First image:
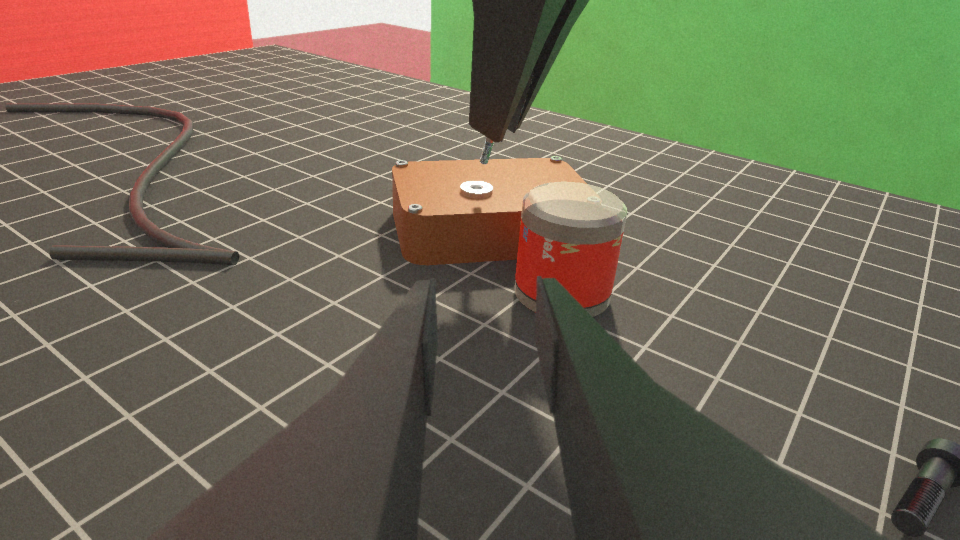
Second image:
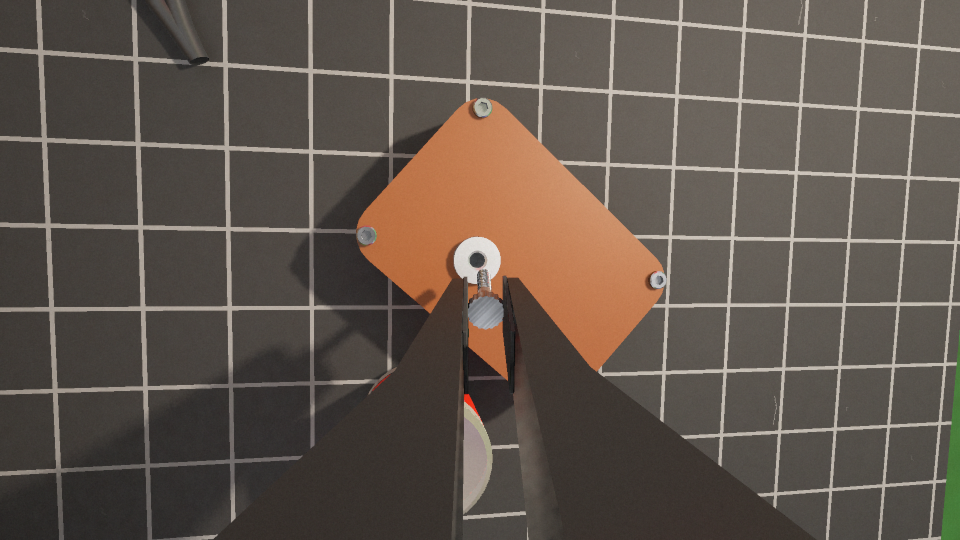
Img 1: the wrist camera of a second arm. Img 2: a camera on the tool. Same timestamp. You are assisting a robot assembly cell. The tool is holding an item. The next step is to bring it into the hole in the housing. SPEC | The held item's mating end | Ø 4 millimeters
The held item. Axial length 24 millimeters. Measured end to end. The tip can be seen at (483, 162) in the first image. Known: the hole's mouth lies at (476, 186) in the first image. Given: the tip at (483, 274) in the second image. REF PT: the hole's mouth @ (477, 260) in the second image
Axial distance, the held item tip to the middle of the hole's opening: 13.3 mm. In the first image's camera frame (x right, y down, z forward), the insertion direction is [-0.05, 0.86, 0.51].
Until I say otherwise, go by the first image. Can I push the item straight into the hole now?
No. Swing the item's tail end 11° left and 18° away from the camera, pivoting on its tip. Move the item 2.6 mm left and 2.2 mm away from the camera. Then guide it straight in.
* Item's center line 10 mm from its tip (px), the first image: (488, 144)
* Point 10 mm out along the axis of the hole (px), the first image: (477, 166)
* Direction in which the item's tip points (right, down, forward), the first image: [-0.22, 0.65, 0.73]
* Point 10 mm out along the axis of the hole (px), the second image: (482, 262)
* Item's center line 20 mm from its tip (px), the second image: (485, 305)
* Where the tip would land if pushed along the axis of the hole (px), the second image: (476, 271)
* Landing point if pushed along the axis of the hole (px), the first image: (482, 189)
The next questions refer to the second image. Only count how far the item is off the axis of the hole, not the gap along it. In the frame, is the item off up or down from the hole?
down
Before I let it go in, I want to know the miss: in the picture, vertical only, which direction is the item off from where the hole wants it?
Down
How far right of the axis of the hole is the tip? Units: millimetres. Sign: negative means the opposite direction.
-0.4
